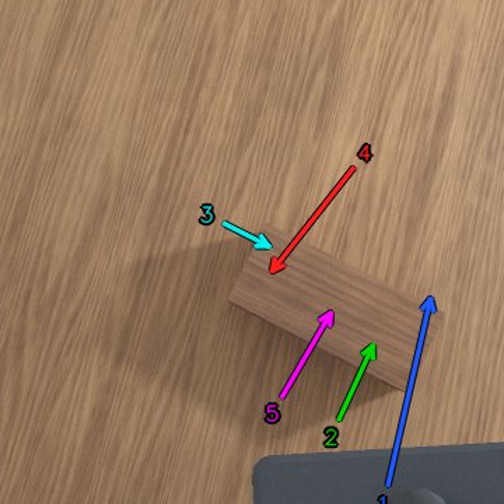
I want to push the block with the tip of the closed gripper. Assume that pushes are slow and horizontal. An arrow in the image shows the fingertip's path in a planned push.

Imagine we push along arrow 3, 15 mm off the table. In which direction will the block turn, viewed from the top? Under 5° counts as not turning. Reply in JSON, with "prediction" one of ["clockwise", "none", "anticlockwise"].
{"prediction": "none"}
